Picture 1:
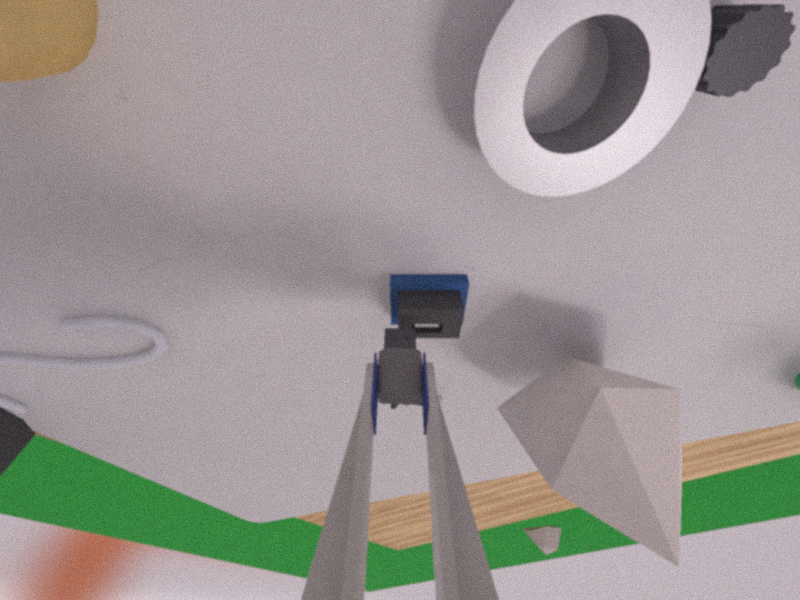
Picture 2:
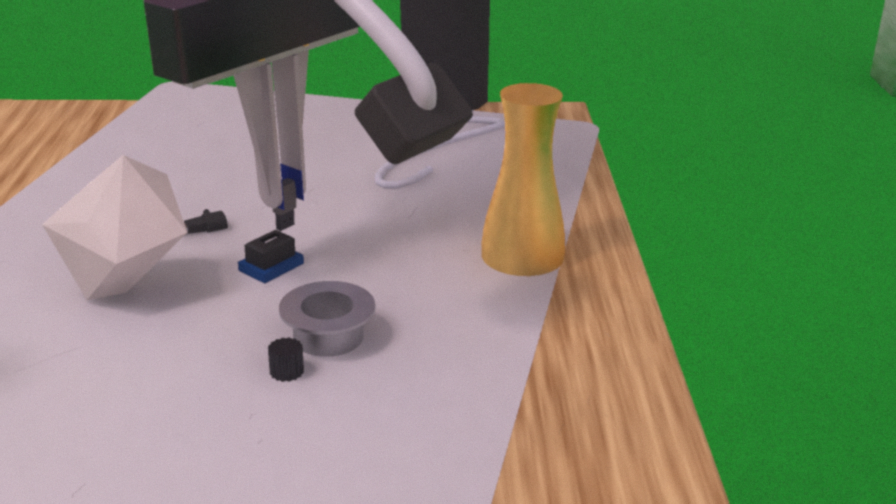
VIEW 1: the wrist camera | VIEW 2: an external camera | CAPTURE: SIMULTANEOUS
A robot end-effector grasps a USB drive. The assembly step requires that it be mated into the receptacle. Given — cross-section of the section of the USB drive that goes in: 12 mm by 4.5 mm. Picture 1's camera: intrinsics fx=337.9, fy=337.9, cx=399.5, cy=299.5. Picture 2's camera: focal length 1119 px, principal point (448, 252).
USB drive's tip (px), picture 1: (400, 331)

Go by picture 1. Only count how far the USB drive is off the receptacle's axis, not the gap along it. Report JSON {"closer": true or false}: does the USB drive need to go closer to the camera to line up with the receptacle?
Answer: {"closer": false}

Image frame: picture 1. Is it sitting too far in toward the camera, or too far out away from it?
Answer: Too far in toward the camera

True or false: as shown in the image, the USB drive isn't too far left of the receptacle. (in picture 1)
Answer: False

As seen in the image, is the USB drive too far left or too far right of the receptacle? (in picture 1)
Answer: Too far left
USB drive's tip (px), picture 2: (285, 227)
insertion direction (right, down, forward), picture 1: [0.00, -0.65, 0.76]
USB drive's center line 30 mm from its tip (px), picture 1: (399, 397)
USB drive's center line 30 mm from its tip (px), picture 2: (283, 183)

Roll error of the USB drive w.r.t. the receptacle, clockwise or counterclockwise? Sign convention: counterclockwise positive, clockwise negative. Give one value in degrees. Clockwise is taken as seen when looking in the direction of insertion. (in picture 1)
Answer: 0
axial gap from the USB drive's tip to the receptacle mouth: 4.2 mm
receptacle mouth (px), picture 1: (426, 328)
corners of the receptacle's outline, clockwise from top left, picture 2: (259, 240), (274, 233), (280, 235), (265, 243)
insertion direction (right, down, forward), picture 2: [-0.01, 0.87, 0.48]
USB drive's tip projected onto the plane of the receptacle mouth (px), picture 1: (400, 324)
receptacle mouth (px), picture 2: (270, 238)
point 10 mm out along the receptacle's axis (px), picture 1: (428, 347)
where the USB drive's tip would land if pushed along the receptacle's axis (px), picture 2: (285, 232)
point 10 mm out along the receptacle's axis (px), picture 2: (269, 223)

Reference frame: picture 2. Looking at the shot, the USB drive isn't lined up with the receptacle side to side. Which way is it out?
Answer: Right

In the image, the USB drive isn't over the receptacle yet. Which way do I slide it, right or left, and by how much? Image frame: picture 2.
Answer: Left, 9.7 mm
